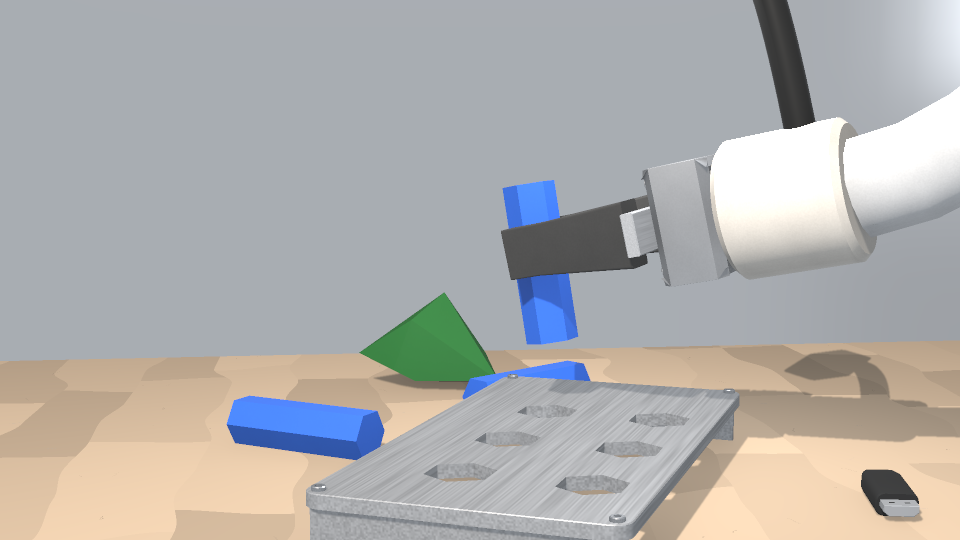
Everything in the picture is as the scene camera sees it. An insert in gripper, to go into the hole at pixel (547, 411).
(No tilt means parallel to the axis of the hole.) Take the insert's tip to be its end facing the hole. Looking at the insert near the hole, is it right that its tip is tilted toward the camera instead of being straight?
Yes
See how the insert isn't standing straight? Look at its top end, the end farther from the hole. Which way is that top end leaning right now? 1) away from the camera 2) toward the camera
1
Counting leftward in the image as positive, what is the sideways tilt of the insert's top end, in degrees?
9°
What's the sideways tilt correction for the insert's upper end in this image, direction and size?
Right, 9°
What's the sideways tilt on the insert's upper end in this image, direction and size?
Left, 9°
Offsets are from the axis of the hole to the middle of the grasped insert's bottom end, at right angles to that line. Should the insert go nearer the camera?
Yes
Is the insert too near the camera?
No
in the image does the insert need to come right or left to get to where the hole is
left
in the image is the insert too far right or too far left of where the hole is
too far right
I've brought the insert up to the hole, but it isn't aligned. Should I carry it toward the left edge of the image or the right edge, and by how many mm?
The left edge, 2 mm
